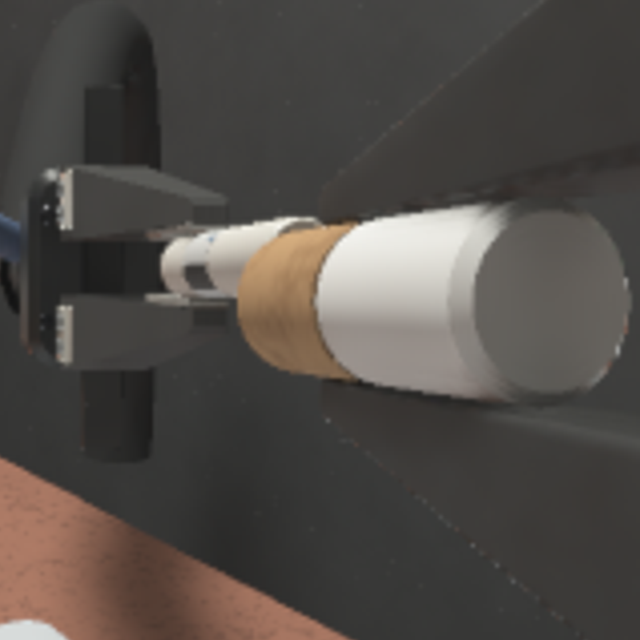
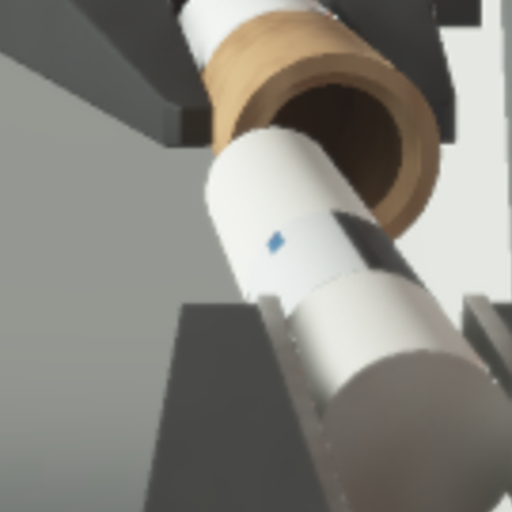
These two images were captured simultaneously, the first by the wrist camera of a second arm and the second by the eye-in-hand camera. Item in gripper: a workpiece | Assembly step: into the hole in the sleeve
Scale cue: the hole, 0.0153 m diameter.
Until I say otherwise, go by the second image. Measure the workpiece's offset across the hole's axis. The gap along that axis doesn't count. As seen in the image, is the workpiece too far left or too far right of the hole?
Too far left
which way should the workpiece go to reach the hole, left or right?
right
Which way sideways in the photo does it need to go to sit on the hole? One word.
right
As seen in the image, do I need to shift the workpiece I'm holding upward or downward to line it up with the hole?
upward
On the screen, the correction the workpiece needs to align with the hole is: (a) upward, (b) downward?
(a) upward
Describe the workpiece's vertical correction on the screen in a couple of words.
Move it up
